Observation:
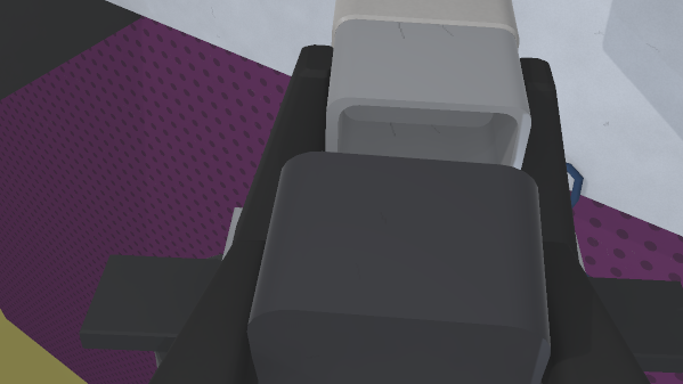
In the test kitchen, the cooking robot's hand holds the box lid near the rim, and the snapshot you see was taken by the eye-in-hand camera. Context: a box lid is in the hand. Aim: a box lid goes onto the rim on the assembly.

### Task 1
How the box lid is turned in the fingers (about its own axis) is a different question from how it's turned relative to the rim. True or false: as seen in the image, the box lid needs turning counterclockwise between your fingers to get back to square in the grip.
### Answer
True
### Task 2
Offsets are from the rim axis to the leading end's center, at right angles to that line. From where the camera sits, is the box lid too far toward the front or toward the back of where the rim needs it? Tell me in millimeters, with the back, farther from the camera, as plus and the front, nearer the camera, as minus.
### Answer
+3.4 mm
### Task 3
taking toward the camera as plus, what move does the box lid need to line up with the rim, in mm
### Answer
+3.4 mm
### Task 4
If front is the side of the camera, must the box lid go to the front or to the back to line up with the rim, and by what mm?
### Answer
To the front, 3.4 mm.
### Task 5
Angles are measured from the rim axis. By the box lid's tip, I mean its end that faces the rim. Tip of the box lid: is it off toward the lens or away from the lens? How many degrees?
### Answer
Toward the lens, 5.8°
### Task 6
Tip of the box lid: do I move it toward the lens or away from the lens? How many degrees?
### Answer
Away from the lens, 5.8°
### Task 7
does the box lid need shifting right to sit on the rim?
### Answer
yes
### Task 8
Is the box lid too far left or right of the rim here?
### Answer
left
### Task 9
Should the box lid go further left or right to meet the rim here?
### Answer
right
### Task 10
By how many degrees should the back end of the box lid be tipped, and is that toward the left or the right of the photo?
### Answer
3.6°, toward the right.
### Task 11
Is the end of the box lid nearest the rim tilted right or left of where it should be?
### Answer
right
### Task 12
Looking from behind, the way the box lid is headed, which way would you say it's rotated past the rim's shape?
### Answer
Counterclockwise.
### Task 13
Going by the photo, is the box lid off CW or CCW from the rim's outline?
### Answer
It's off 1.6° CCW.
